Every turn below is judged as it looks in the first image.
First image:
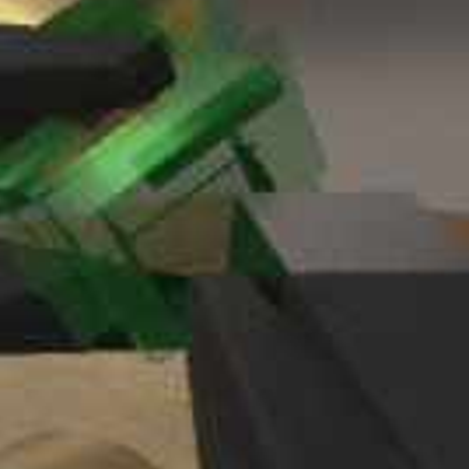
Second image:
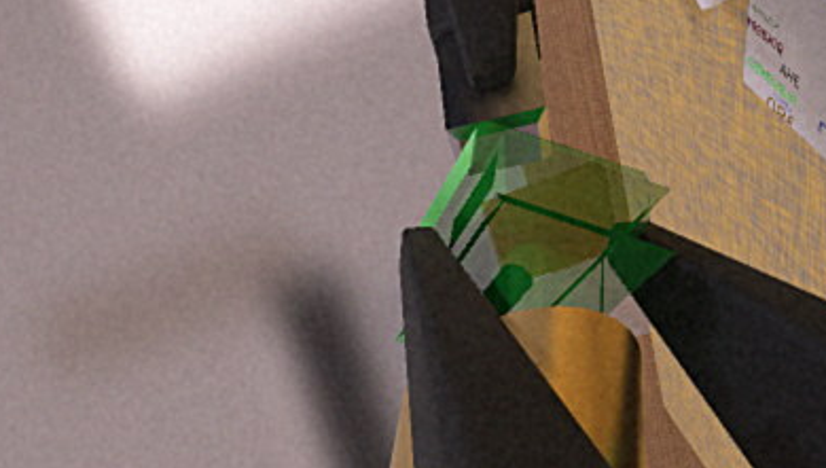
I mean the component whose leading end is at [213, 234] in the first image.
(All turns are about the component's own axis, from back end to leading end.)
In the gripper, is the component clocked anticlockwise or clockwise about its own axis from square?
Anticlockwise
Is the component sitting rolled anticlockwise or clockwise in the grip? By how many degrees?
Anticlockwise, 13 degrees
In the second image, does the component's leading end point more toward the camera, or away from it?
Away
